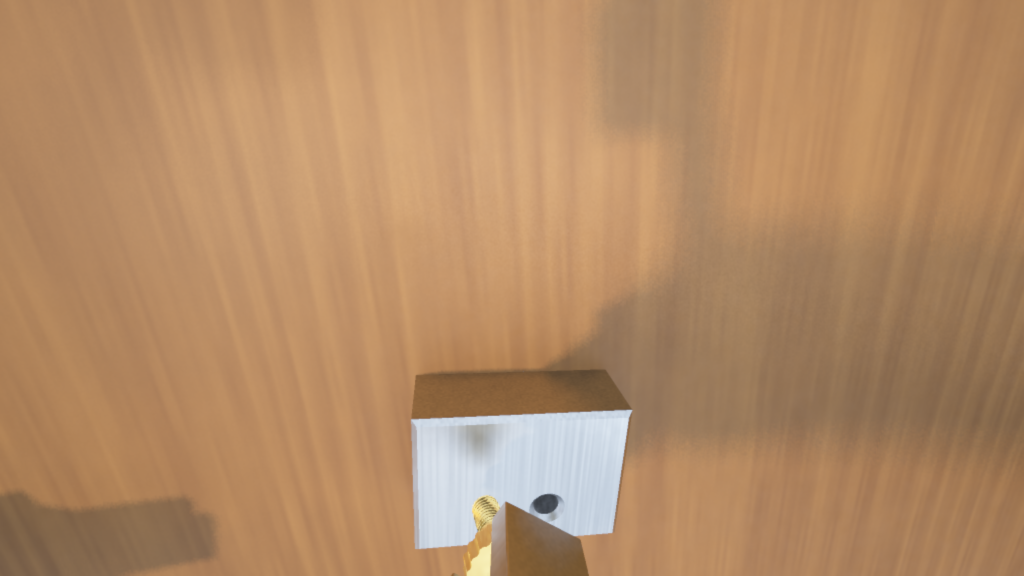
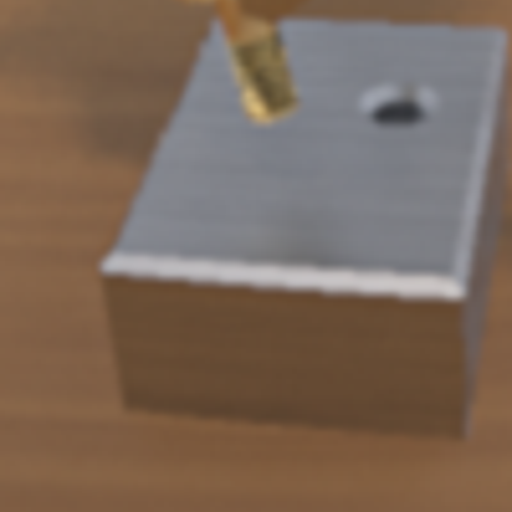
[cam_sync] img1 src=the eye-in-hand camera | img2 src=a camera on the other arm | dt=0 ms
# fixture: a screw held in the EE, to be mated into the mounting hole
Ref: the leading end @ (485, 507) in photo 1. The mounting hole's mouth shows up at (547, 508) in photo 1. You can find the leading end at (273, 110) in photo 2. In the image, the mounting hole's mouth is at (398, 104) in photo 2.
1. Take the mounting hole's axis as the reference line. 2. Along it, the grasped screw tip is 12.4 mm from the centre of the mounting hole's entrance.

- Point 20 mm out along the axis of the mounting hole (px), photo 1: (561, 560)
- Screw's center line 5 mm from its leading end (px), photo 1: (488, 517)
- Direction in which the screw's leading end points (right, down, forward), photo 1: [-0.24, -0.13, 0.96]
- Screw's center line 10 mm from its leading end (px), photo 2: (255, 46)
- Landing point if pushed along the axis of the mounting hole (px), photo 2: (279, 181)
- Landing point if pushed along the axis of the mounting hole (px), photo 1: (481, 477)
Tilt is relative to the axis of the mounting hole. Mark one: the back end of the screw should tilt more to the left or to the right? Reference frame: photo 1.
left
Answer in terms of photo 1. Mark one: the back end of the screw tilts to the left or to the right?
right
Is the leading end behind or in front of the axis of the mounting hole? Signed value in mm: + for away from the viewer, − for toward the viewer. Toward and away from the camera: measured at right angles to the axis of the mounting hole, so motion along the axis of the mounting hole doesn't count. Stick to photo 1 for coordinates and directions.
-18
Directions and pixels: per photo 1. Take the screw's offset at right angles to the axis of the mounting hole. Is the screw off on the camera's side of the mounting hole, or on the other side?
the camera's side
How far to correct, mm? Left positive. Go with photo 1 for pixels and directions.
-19 mm
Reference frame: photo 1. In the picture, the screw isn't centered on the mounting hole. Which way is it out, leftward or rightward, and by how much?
Leftward, 19 mm
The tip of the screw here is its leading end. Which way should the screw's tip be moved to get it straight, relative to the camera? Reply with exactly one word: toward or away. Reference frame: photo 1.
toward
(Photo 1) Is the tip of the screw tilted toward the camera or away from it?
away
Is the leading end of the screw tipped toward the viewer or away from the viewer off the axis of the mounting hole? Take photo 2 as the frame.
Toward
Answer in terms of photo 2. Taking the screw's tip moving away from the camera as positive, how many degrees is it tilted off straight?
-8°
